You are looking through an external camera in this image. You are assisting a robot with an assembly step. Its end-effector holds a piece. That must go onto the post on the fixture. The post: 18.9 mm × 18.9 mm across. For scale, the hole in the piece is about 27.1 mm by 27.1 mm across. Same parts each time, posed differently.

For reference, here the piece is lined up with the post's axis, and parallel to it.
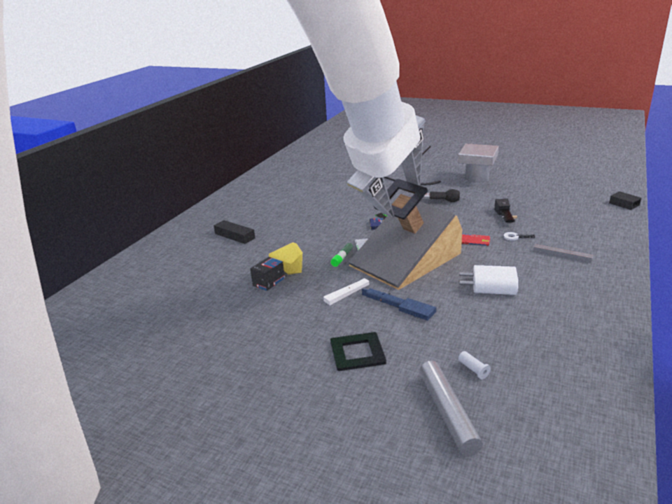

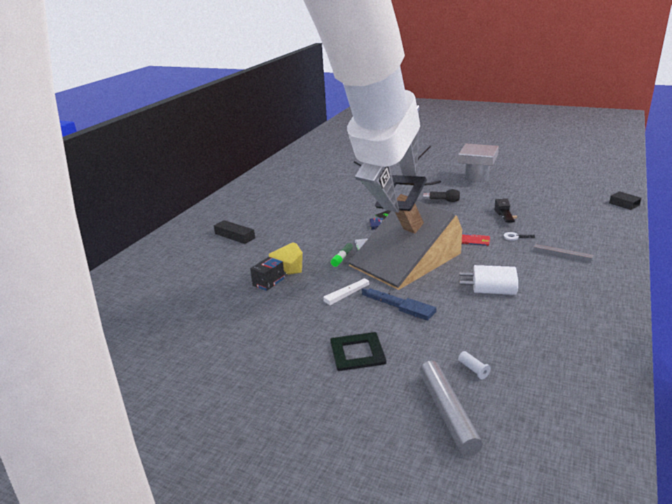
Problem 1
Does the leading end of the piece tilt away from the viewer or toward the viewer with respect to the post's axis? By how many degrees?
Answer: 1 degree toward
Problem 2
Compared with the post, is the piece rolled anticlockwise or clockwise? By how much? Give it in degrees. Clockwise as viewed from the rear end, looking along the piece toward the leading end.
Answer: 12 degrees anticlockwise
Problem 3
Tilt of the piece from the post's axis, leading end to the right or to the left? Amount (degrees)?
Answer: 3 degrees right
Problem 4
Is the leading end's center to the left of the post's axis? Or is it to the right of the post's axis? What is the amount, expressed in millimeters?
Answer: 3.3 mm right
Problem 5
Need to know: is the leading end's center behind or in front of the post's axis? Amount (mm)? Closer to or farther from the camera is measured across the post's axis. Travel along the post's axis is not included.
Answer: 5.3 mm in front
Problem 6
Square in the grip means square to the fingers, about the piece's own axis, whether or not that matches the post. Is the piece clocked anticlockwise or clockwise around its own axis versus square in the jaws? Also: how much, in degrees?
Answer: 0 degrees
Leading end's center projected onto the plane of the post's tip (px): [405, 202]
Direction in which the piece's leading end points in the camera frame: [0.45, 0.59, 0.67]

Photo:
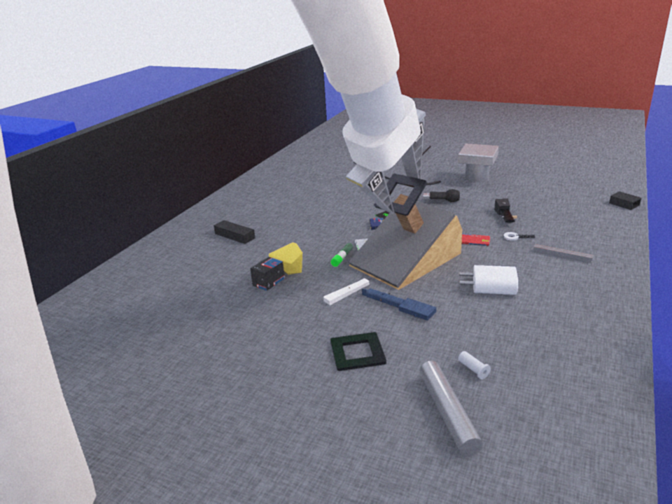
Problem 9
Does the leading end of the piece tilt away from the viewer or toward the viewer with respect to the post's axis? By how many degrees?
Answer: 5 degrees away
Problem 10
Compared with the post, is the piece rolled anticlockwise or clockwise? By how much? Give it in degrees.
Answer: 5 degrees anticlockwise
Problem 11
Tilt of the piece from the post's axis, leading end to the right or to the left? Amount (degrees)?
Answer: 5 degrees right
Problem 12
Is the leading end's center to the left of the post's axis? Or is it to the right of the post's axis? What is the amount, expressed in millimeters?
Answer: 2.2 mm right
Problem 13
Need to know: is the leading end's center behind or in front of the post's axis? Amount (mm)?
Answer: 4.0 mm in front
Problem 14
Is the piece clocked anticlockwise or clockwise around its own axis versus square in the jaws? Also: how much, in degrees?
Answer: 5 degrees anticlockwise
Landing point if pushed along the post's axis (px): [404, 202]
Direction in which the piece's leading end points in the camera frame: [0.46, 0.51, 0.73]
